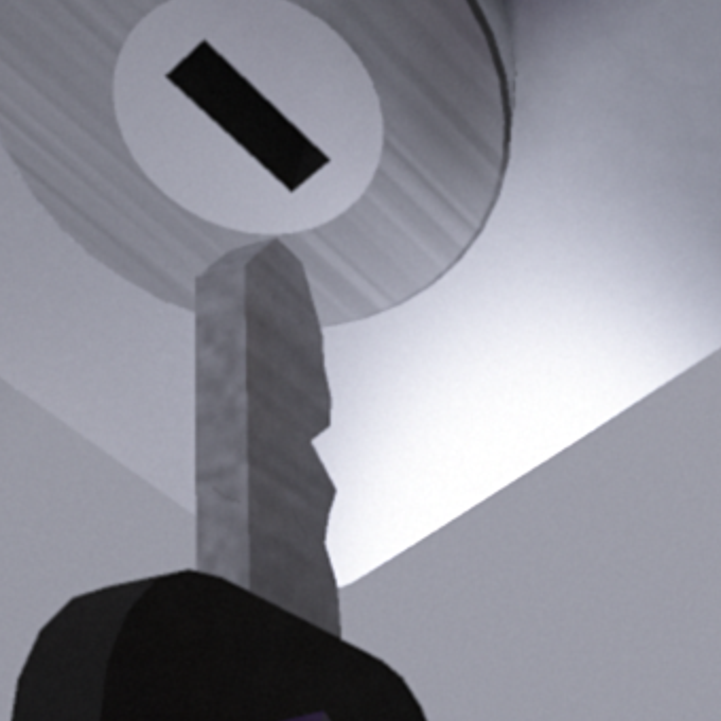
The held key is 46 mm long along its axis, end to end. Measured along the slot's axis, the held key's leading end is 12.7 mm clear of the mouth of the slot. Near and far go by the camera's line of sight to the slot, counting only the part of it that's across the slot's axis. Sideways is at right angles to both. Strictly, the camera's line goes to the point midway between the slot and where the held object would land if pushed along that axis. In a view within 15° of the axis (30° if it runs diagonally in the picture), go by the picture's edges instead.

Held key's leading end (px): (266, 256)
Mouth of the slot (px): (250, 118)
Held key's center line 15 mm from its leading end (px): (272, 556)
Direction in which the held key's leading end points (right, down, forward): [-0.10, -0.94, 0.33]
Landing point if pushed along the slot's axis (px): (303, 124)
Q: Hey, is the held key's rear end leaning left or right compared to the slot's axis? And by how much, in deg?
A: 15° right
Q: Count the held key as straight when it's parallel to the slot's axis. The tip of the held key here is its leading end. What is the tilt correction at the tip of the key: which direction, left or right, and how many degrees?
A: Right, 15°
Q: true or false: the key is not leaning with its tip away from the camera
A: true
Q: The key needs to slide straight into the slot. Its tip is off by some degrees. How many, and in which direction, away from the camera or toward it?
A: 21 degrees, toward the camera.
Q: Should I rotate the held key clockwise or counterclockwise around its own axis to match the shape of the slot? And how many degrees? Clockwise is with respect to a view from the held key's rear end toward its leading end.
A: 20° counterclockwise
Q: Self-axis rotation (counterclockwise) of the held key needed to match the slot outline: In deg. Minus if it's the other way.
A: +20
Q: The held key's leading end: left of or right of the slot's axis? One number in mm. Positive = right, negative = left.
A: +2.7
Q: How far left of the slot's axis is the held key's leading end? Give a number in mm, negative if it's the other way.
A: -2.7
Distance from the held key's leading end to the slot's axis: 2.8 mm
